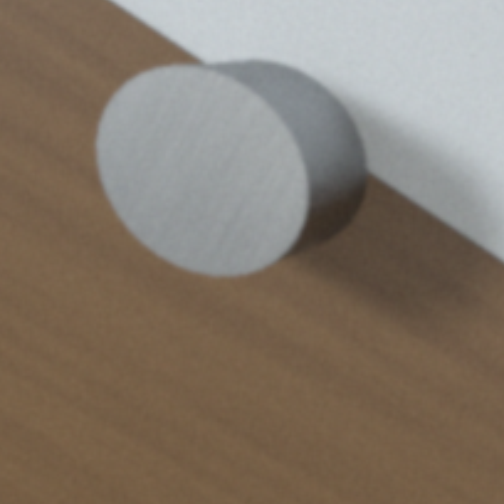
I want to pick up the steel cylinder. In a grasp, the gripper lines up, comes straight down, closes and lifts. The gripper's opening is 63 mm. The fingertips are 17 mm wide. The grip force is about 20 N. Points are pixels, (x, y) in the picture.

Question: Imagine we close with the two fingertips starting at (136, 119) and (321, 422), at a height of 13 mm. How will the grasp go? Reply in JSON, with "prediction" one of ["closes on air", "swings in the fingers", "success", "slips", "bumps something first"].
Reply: {"prediction": "bumps something first"}
